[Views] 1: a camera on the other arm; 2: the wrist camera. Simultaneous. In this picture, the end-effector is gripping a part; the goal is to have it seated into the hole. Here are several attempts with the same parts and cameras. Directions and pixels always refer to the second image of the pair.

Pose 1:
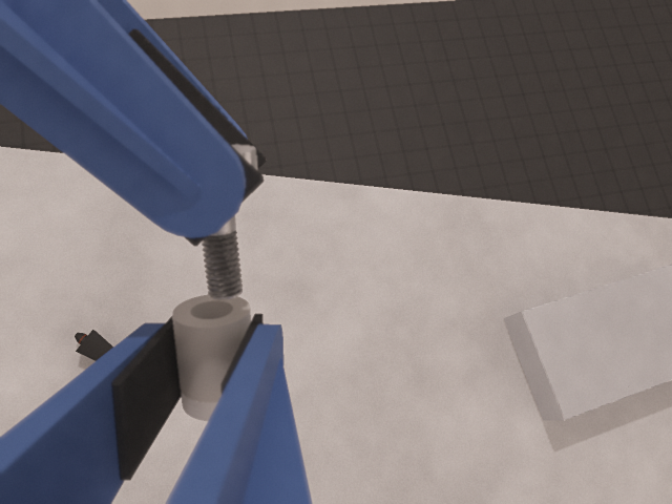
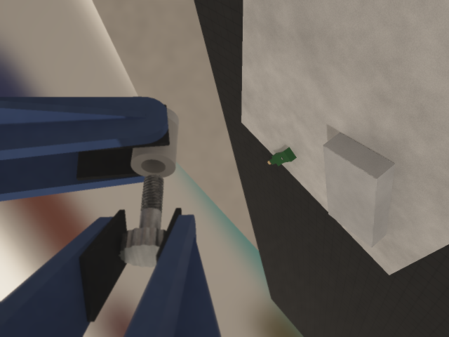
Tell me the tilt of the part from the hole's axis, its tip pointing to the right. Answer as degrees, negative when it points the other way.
-1
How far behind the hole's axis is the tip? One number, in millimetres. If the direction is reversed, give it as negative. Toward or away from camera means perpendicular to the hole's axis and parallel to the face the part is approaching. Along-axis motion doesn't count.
3
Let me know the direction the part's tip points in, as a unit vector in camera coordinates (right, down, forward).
[-0.04, -0.81, 0.59]

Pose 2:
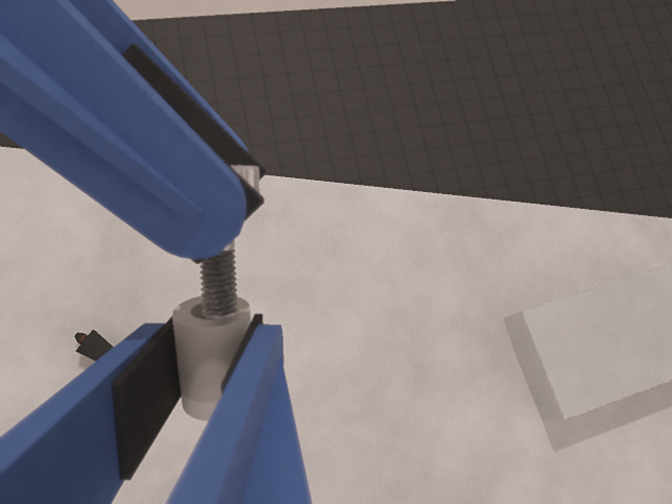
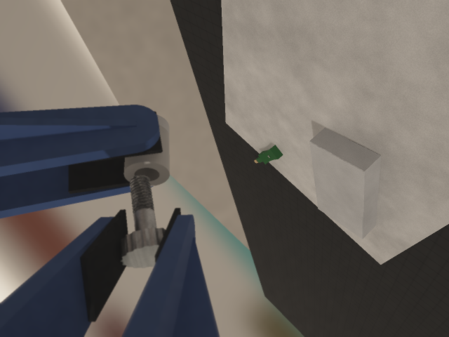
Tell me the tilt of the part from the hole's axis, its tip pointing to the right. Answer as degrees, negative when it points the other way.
-8
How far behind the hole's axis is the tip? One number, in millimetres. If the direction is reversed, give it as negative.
3
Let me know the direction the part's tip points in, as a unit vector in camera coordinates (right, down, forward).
[-0.23, -0.81, 0.54]

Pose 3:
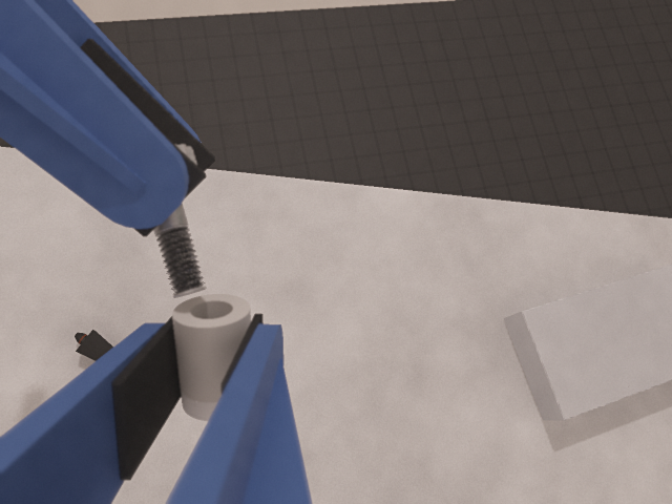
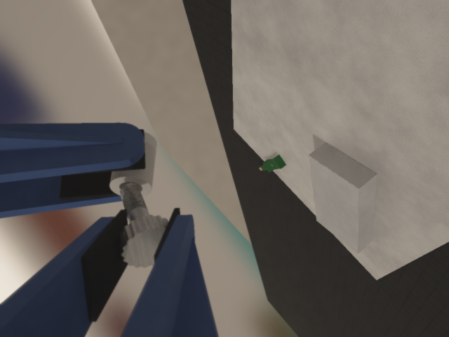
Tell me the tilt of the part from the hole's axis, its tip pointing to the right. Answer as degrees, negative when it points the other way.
-18
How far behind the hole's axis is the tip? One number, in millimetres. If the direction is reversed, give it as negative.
-5
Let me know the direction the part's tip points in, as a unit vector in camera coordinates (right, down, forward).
[-0.40, -0.58, 0.71]
